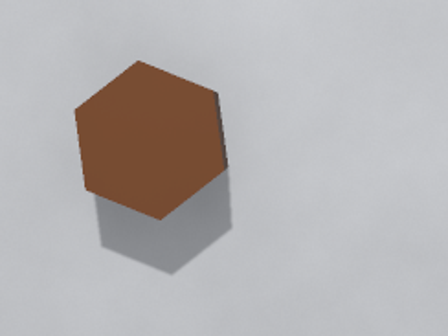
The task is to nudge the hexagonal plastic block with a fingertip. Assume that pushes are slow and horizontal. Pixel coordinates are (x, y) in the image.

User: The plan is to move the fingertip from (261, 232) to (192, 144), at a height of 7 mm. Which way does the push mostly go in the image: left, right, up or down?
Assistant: up

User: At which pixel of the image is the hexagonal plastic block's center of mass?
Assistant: (154, 139)

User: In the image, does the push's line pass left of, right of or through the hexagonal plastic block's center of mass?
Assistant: Right of it

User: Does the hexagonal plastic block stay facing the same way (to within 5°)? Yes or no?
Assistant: No
